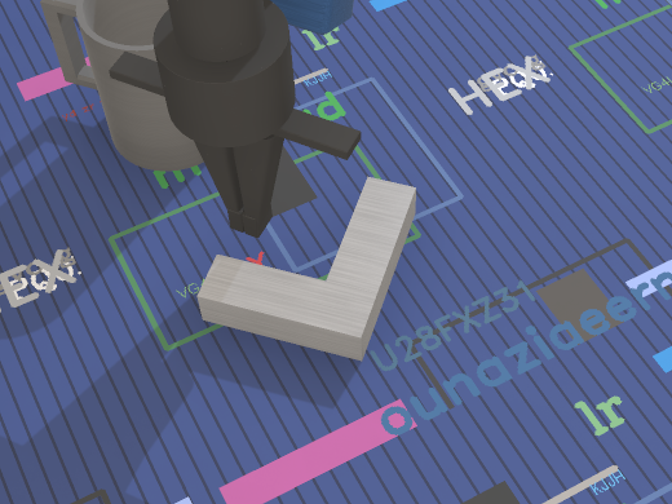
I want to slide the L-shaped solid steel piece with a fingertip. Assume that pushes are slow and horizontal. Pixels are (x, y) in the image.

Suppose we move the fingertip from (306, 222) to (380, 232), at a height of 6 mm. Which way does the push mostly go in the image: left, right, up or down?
right

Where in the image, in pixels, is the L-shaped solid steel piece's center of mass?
(327, 278)

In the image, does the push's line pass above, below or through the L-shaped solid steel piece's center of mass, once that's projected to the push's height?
Above it

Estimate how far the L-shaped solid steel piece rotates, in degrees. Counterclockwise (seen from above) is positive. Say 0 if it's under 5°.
-20
